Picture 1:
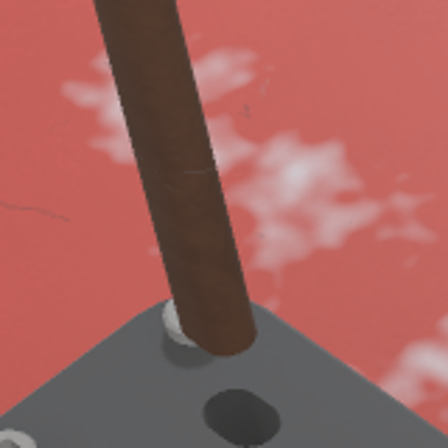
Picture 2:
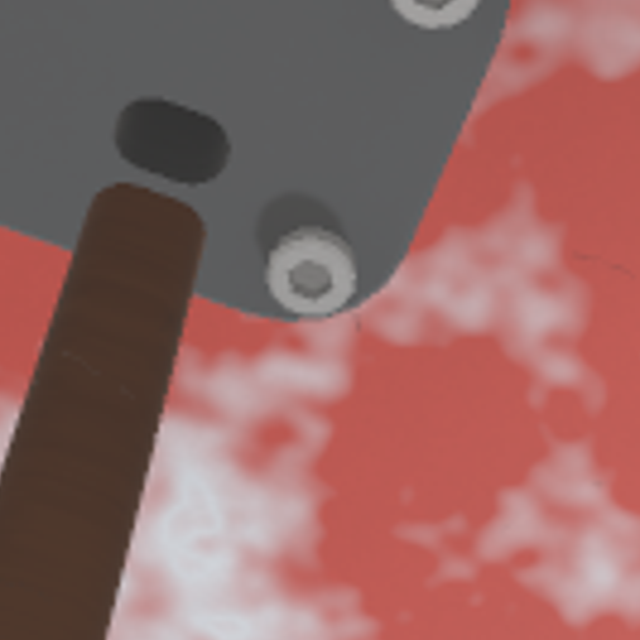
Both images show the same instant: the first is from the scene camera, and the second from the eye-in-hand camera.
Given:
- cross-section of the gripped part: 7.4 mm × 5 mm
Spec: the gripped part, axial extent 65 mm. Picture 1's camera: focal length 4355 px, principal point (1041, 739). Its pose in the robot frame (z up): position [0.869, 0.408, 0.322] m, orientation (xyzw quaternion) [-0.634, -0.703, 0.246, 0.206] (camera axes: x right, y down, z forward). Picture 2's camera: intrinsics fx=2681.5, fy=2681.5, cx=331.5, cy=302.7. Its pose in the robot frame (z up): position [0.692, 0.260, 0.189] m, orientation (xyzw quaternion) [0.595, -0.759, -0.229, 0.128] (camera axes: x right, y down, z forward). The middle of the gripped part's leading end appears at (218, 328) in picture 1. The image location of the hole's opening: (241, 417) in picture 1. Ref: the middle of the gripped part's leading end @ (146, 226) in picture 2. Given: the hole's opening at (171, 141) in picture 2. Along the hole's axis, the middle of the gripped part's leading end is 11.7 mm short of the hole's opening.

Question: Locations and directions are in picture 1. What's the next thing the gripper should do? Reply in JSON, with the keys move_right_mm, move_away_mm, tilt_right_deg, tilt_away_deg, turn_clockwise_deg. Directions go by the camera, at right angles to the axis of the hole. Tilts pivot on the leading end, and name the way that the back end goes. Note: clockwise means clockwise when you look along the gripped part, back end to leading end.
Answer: {"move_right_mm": 0.0, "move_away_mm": 0.1, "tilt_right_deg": 0, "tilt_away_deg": 0, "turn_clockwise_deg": 0}

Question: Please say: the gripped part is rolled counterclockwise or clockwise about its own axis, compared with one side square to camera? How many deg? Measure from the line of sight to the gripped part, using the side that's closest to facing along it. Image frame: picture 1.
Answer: counterclockwise, 32 degrees
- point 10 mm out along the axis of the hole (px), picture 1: (222, 341)
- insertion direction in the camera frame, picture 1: [0.02, 0.61, 0.79]
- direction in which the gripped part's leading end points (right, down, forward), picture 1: [0.02, 0.61, 0.80]
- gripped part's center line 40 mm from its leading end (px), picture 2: (32, 620)
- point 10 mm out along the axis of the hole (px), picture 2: (150, 214)
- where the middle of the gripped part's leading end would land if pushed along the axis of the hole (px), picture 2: (171, 140)
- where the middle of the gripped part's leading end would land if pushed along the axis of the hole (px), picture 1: (241, 418)
